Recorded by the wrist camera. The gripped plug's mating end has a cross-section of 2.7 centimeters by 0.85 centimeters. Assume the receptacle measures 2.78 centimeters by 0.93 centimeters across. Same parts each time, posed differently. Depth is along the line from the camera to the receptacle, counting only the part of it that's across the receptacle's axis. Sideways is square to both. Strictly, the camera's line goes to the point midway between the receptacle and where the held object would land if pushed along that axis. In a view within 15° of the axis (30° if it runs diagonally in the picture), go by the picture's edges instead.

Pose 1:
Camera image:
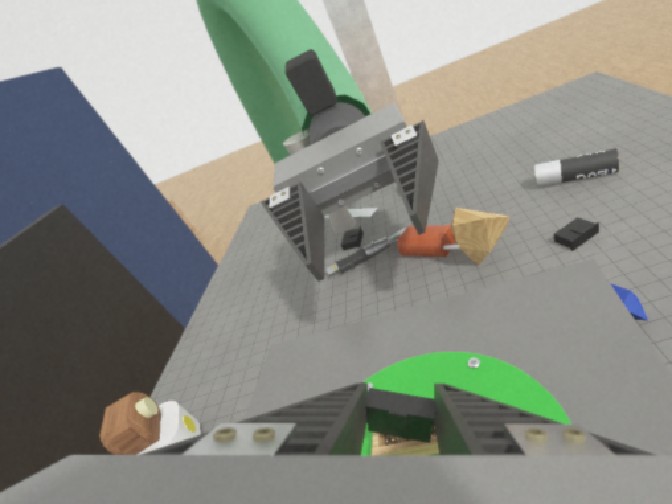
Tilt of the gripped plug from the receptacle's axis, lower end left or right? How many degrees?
Left, 17°

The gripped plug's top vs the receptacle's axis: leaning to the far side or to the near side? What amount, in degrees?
Near side, 10°

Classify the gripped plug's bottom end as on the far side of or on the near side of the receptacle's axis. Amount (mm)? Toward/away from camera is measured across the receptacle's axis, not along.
0 mm

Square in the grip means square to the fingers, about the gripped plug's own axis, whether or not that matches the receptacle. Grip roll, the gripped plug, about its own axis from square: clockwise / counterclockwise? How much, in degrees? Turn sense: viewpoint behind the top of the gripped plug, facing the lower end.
Clockwise, 12°
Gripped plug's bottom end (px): (400, 428)
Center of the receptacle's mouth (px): (407, 431)

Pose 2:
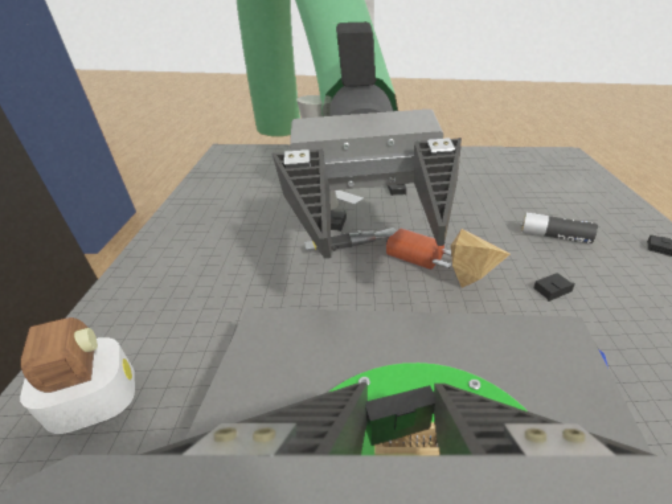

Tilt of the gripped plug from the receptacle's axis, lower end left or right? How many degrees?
Left, 2°

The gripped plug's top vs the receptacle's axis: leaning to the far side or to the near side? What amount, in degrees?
Far side, 1°

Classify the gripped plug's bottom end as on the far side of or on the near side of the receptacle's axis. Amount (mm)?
Near side, 1 mm

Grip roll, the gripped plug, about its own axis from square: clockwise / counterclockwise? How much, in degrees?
Counterclockwise, 20°
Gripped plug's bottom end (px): (398, 429)
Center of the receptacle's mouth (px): (414, 437)

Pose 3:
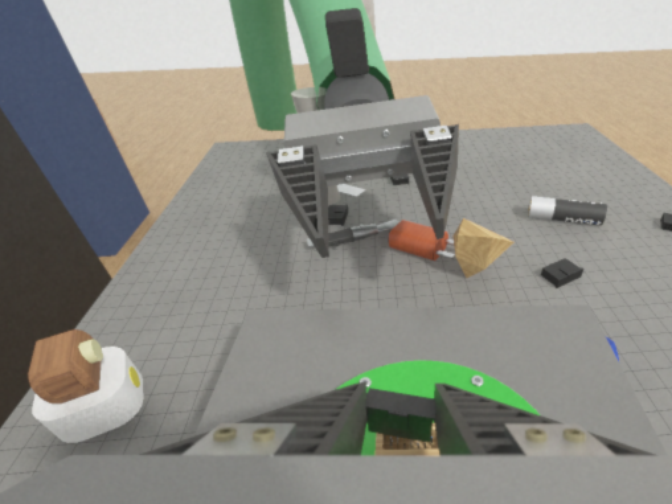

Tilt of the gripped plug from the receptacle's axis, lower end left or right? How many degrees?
Left, 2°

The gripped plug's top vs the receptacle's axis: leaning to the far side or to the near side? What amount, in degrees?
Far side, 1°

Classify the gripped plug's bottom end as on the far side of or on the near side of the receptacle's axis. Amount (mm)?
Far side, 2 mm

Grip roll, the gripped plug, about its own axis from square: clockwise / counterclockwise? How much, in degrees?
Clockwise, 11°
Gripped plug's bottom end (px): (400, 428)
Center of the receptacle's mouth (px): (414, 439)

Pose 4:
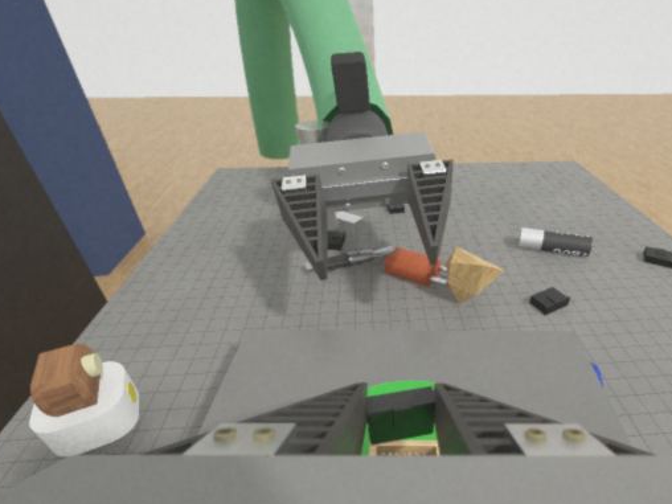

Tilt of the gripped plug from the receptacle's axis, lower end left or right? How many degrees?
0°

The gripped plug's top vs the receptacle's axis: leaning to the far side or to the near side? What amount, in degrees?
Far side, 7°

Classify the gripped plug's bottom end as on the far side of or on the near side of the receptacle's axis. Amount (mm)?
0 mm

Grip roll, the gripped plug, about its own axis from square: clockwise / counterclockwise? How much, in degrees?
Counterclockwise, 13°
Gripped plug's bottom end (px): (400, 431)
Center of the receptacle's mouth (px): (406, 455)
